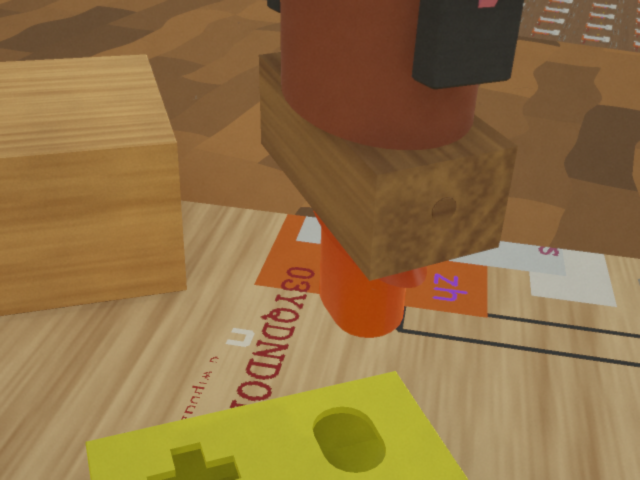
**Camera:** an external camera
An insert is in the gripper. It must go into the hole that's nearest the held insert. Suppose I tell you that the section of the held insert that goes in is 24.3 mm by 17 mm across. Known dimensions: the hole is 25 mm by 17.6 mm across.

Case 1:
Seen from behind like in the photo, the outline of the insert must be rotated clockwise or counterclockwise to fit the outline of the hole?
clockwise
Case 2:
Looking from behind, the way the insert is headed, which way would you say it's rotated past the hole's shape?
Counterclockwise.
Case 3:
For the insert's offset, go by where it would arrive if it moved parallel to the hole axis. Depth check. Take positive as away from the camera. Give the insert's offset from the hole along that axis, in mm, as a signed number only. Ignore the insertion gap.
-1.8
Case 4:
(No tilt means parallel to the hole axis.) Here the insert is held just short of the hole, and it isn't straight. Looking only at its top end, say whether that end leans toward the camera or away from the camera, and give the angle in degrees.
Toward the camera, 3°
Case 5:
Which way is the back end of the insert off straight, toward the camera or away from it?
Toward the camera, by 3°.
